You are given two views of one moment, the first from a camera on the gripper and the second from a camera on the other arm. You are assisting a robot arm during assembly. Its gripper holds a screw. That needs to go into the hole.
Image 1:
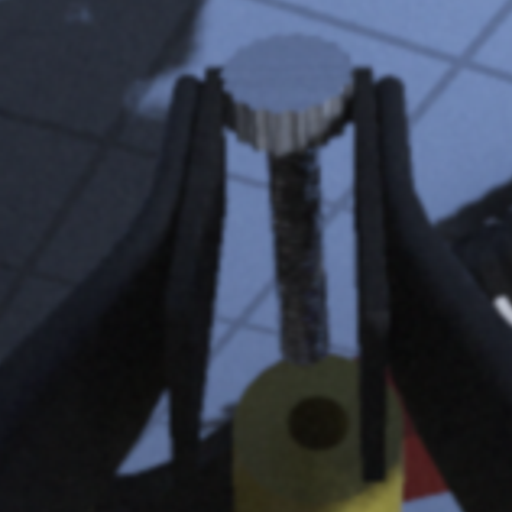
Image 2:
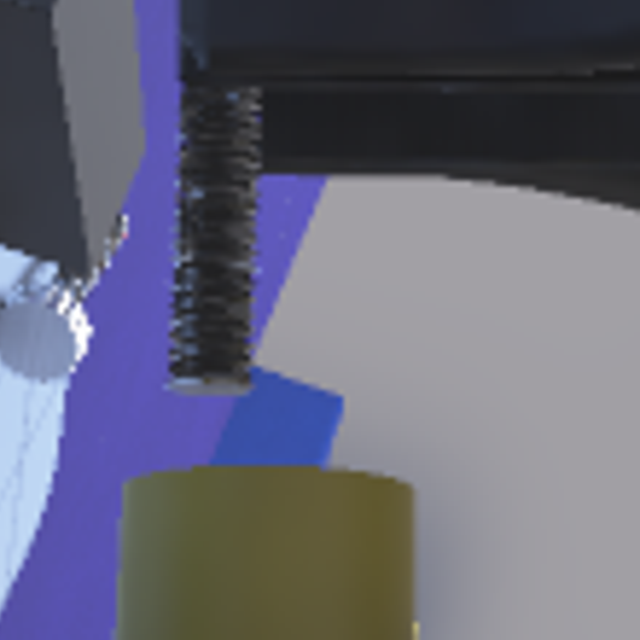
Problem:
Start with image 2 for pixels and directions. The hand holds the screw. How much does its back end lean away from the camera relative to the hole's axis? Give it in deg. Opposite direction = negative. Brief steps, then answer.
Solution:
Tip at (210, 389)
10 mm back along its center line: (215, 242)
If it were straight, that would be at (215, 244)
The difference has a component of 1.9 px nearer to the camera
At about 4.07 px/mm, that's 1.9 / 4.07 = 0.5 mm
Its back end leans asin(0.5 / 10) = 3° that way, so its tip points further from the camera
So: -3
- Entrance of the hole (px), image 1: (318, 422)
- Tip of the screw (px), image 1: (304, 347)
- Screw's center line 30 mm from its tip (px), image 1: (290, 124)
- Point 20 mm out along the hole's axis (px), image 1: (317, 277)
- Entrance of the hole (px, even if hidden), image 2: (269, 491)
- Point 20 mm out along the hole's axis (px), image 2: (277, 200)
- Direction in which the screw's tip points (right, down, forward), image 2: [-0.02, 0.93, -0.35]
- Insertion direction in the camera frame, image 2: [-0.01, 0.92, -0.40]
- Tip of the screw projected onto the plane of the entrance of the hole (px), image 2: (206, 486)
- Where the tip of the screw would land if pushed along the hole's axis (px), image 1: (305, 391)
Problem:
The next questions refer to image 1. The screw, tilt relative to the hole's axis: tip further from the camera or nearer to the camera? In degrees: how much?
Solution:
0°
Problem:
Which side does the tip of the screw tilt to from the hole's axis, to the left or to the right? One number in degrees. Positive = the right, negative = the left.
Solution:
3
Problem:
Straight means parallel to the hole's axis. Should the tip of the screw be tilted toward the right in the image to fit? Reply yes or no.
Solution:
no
